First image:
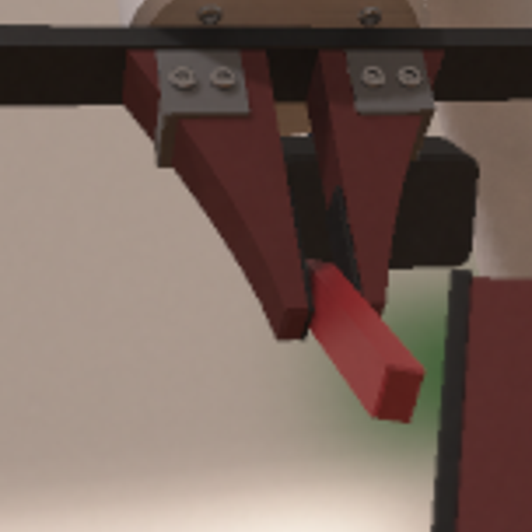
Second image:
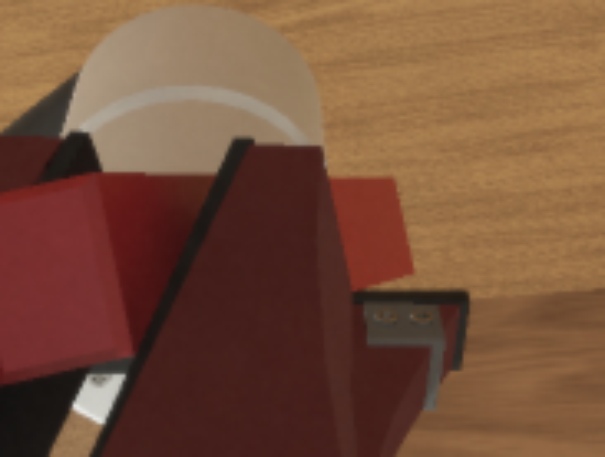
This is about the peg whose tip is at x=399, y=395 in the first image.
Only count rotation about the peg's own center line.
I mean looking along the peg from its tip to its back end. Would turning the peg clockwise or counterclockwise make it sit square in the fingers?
Counterclockwise
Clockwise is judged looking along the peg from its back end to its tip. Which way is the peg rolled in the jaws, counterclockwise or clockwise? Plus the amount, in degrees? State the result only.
Counterclockwise, 14.7°
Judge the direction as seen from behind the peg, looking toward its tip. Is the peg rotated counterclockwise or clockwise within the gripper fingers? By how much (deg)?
Counterclockwise, 14.7°
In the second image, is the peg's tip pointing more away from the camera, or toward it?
Away
